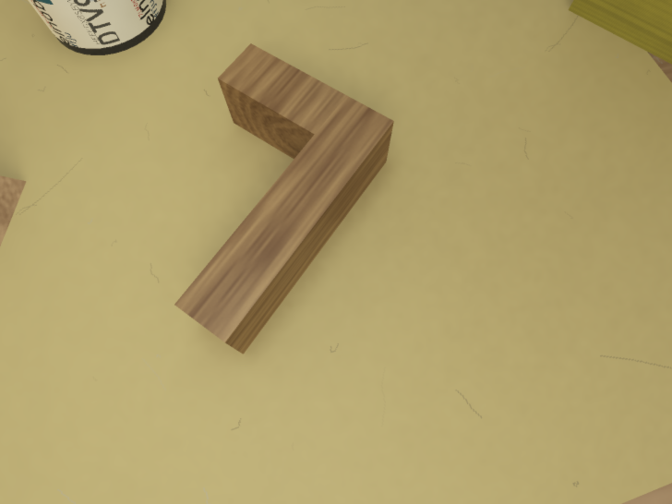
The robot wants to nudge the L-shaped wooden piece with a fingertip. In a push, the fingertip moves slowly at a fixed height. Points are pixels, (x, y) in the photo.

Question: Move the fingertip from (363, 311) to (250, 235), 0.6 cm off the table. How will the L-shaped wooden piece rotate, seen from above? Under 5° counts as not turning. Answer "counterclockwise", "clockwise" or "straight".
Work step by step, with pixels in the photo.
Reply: In the photo, it goes mostly left.
The center of mass is at (292, 184). Projected to the push's height, it's at (294, 194).
The push's line passes below the center of mass.
Pushing left, below the center of mass, turns it clockwise.
Answer: clockwise
